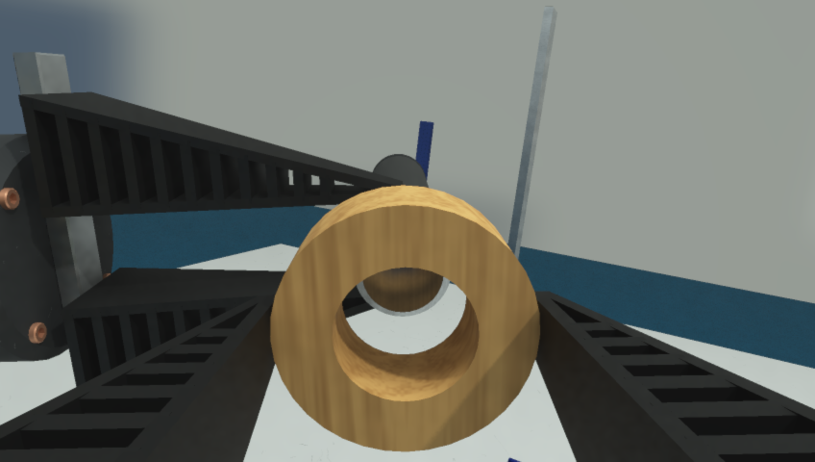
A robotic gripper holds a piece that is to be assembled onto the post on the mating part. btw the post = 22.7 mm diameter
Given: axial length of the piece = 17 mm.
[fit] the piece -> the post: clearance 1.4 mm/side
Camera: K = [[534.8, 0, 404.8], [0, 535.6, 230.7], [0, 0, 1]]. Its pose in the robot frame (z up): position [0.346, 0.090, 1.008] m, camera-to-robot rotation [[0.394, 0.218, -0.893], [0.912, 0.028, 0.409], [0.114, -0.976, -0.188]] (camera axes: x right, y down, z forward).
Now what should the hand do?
It's lined up and straight, so push it straight on.
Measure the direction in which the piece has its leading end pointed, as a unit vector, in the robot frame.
[-0.93, 0.37, 0.08]
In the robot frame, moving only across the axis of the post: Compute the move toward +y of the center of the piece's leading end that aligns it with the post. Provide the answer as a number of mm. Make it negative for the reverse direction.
0.0
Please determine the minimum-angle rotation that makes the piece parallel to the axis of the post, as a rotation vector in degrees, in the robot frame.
[0, 0, 0]
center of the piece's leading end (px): (403,298)
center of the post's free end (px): (402,274)
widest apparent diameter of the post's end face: 81 px
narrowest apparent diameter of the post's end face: 76 px
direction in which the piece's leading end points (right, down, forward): [-0.02, -0.27, 0.96]
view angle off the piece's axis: 23°
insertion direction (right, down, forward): [-0.02, -0.27, 0.96]
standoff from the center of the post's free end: 13.8 mm
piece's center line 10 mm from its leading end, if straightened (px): (404,319)
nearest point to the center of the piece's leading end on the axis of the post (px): (403,298)
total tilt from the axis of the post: 0°
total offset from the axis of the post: 0.0 mm
